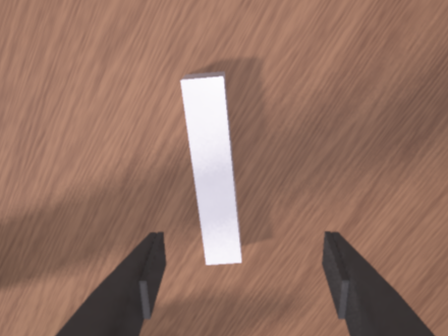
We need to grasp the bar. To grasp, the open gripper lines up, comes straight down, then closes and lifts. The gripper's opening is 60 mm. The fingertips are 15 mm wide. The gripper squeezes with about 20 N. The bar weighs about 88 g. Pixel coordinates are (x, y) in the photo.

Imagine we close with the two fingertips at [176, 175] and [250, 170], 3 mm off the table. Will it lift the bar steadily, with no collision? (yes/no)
yes
